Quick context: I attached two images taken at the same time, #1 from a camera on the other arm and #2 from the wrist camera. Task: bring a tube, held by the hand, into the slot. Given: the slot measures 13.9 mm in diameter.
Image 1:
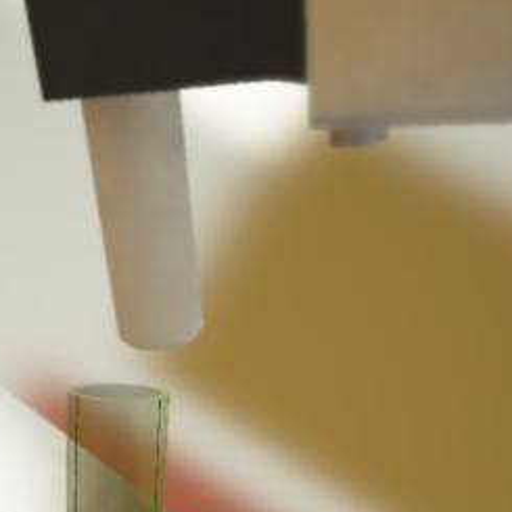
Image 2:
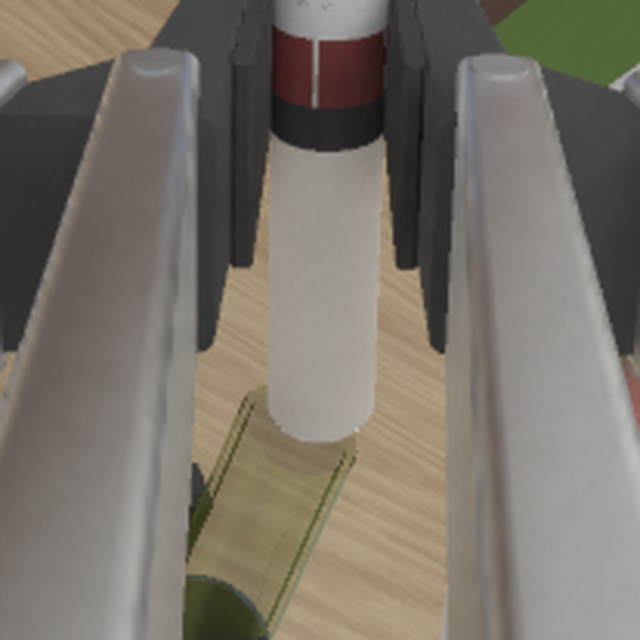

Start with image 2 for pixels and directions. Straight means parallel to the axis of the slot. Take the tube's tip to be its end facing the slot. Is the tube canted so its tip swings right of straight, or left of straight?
Right

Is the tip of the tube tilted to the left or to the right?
The tip is tilted to the right.

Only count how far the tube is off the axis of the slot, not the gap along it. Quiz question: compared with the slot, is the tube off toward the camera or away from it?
Toward it

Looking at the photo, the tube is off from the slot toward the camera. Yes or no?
Yes

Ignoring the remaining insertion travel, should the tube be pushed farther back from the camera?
Yes.

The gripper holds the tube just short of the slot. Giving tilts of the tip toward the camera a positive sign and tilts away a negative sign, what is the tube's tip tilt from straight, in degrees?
-5°
